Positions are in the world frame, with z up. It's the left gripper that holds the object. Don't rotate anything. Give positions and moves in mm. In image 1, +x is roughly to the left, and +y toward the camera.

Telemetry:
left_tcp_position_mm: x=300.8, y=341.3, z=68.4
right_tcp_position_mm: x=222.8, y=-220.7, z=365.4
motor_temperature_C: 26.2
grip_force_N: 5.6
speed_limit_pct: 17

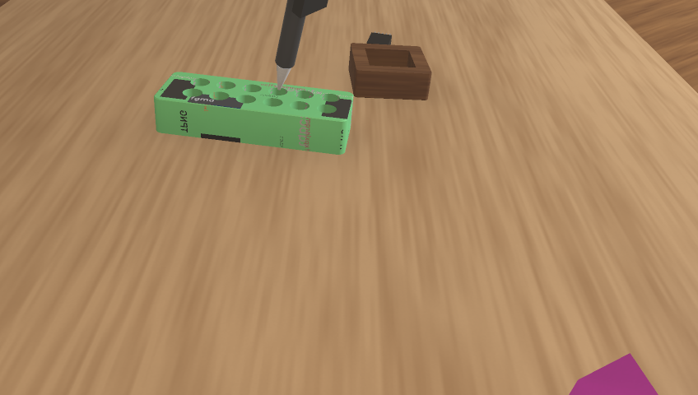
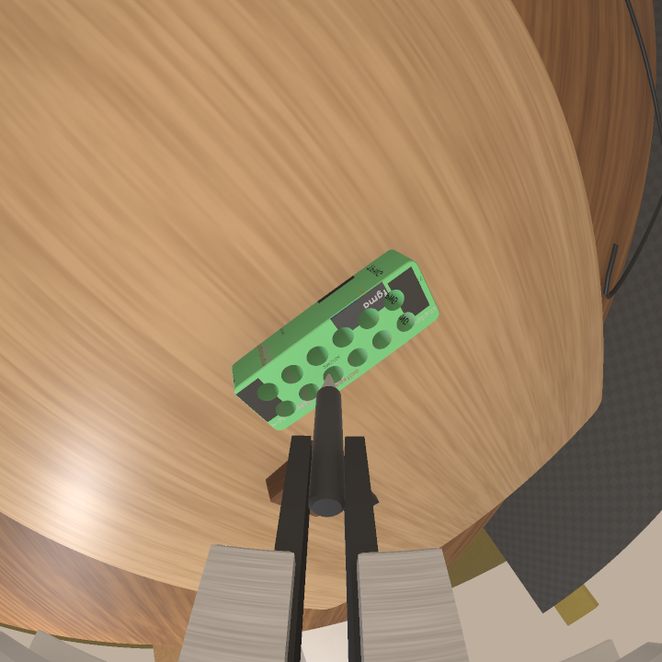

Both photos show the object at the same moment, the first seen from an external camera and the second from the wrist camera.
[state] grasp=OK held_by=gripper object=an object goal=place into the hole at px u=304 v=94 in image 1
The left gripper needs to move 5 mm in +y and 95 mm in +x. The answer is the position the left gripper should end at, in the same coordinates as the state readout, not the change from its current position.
x=395.8, y=346.3, z=68.4
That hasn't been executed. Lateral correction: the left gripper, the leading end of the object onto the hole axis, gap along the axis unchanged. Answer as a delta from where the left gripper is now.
x=-11.8, y=-3.6, z=0.0
